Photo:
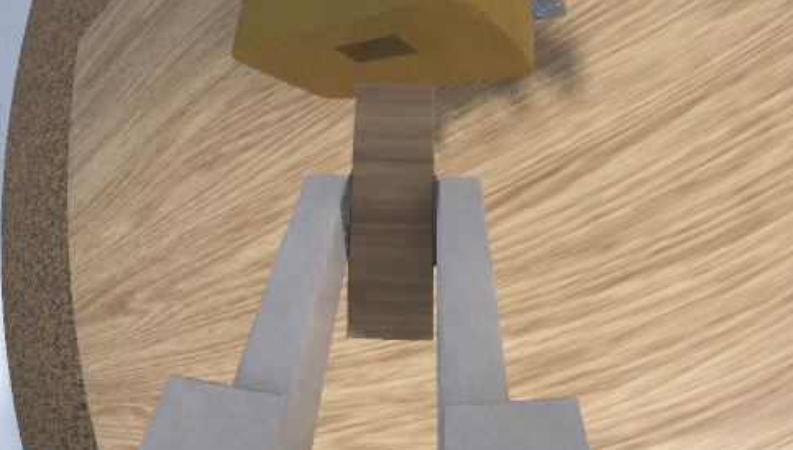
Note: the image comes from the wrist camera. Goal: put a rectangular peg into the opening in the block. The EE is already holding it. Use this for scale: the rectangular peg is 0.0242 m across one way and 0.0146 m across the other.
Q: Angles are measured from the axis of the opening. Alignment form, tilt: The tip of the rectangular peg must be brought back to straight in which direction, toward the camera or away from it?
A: The tip must be brought back 3° toward the camera.
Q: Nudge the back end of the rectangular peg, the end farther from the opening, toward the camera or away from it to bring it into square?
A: Away from it
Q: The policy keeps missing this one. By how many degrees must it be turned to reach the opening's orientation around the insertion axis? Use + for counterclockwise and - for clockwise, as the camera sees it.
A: 29°
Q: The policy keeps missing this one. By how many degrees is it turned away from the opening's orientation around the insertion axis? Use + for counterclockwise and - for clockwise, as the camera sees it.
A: -29°
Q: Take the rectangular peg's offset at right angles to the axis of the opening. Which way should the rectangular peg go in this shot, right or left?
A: It should go left.
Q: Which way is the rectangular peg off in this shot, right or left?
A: It's off to the right.
